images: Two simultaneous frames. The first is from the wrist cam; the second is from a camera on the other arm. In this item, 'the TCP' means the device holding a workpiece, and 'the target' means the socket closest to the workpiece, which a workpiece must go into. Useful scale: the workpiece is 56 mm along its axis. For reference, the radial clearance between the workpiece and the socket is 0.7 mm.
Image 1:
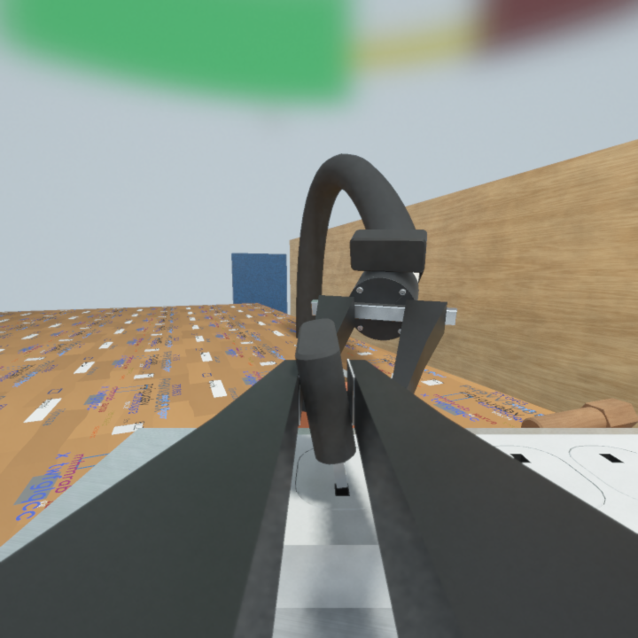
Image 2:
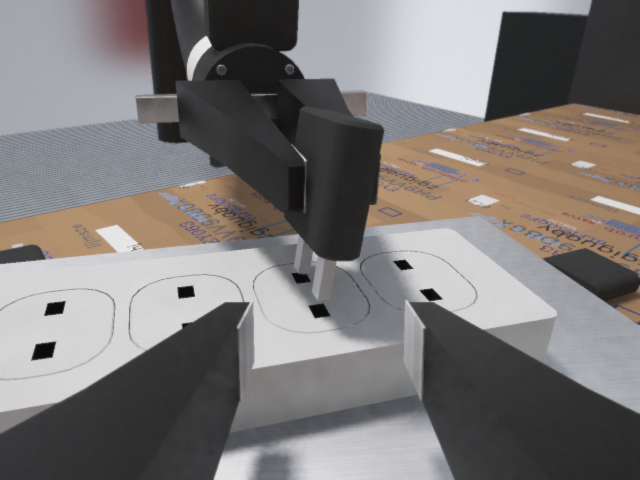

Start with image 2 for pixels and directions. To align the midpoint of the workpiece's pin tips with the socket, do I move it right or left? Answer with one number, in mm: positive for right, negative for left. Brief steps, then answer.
Tip at (310, 283), socket at (309, 293)
Gap along the axis ≈ 3.8 mm
Pushed straight in, it lands at (309, 293)
Its miss has a component of 0.3 px right
Scale that way ≈ 2.95 px/mm
Offset = 0.3 / 2.95 = 0.1 mm
Final answer: -0.1
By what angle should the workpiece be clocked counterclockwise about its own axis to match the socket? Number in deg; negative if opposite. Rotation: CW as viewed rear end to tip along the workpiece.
0
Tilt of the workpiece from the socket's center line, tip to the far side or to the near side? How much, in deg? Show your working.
If it were straight, the workpiece would be seen about 59° from end-on
It's seen about 69° from end-on
Its rear end leans 69 - 59 = 10° to the far side, so its tip points to the near side
Final answer: 10° to the near side
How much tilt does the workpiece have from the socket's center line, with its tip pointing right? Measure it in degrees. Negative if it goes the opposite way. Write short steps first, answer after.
Tip at (310, 283)
50 mm back along its center line: (335, 134)
If it were straight, that would be at (314, 136)
The difference has a component of 21.8 px right
At about 3.32 px/mm, that's 21.8 / 3.32 = 6.6 mm
Its rear end leans asin(6.6 / 50) = 8° that way, so its tip points left
Final answer: -8
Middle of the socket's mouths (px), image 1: (340, 472)
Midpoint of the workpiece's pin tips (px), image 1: (340, 463)
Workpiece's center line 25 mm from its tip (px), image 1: (330, 408)
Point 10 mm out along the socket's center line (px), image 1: (340, 449)
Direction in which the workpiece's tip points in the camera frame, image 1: [0.17, 0.96, 0.24]
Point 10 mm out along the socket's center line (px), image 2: (310, 267)
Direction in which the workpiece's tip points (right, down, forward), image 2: [-0.16, 0.95, 0.28]
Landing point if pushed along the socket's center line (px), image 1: (339, 472)
